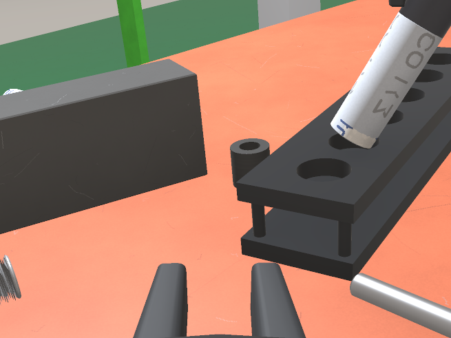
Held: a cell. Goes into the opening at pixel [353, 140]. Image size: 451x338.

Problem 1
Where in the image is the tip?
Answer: (350, 135)
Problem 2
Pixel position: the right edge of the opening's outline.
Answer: (379, 140)
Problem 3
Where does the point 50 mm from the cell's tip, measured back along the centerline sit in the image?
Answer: (426, 15)
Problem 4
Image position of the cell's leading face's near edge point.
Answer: (351, 143)
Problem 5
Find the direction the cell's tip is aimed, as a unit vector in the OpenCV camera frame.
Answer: [-0.45, 0.77, 0.45]
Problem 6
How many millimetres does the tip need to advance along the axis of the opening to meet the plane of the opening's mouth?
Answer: 7.0 mm
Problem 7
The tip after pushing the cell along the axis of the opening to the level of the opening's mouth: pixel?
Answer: (350, 152)
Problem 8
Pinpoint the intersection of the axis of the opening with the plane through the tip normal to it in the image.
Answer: (354, 124)
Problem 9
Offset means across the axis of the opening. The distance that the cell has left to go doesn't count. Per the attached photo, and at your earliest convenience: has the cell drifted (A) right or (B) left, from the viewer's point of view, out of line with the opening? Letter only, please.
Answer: B
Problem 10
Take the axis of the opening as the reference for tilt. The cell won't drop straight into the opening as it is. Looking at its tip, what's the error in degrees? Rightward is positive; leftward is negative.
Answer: -31°
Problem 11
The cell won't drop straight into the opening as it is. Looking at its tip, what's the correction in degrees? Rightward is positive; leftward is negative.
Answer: +31°
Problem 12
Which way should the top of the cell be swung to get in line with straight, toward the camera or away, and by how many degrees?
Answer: Toward the camera, 8°
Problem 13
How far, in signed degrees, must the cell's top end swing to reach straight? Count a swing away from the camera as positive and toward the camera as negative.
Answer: -8°
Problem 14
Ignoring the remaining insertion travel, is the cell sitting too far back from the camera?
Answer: No.
